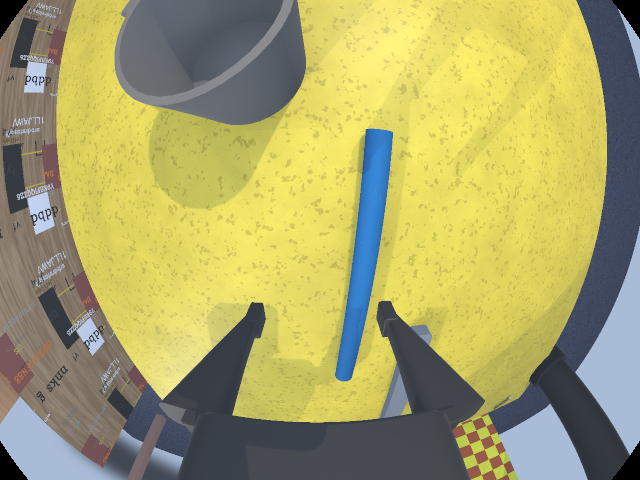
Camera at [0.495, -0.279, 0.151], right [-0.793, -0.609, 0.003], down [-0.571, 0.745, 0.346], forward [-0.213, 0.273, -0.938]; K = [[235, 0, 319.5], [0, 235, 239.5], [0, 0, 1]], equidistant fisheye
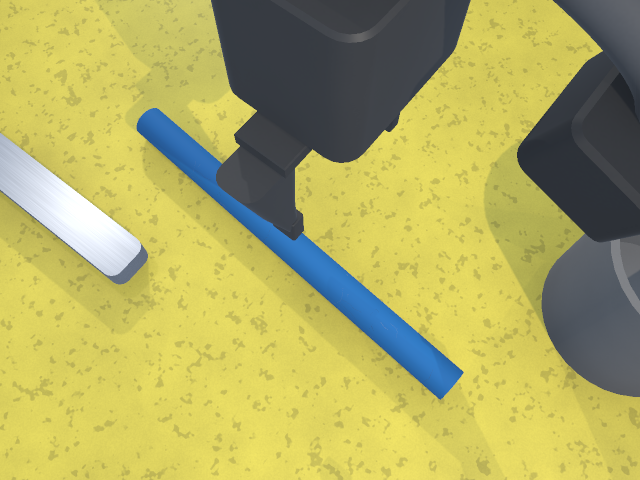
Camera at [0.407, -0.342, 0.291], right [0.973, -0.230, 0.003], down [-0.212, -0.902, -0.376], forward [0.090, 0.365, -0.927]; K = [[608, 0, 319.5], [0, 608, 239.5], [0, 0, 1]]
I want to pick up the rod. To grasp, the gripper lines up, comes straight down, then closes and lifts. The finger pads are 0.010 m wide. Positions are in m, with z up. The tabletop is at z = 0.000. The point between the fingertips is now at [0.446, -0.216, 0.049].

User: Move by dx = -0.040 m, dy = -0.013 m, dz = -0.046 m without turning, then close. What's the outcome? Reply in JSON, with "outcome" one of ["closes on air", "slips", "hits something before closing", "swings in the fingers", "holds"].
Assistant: {"outcome": "holds"}
